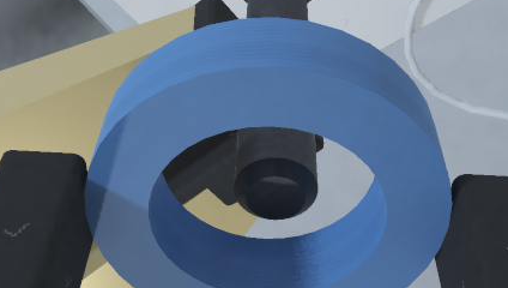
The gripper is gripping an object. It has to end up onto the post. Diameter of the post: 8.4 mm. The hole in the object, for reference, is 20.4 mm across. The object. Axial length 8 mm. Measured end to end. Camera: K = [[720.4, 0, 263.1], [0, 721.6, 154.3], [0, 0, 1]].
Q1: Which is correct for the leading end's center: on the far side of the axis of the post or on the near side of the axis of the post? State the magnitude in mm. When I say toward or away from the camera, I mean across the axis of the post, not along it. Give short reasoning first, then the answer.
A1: Leading end at (268, 163), post at (275, 198)
Gap along the axis ≈ 0.3 mm
Pushed straight on, it lands at (268, 160)
Its miss has a component of 37.8 px to the near side
Scale that way ≈ 7.76 px/mm
Offset = 37.8 / 7.76 = 4.9 mm
So: near side, 4.9 mm
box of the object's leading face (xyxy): [102, 15, 435, 273]
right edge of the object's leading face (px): (434, 165)
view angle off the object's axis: 41 deg
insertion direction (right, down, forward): [0.02, -0.64, 0.77]
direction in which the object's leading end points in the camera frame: [0.02, -0.64, 0.77]
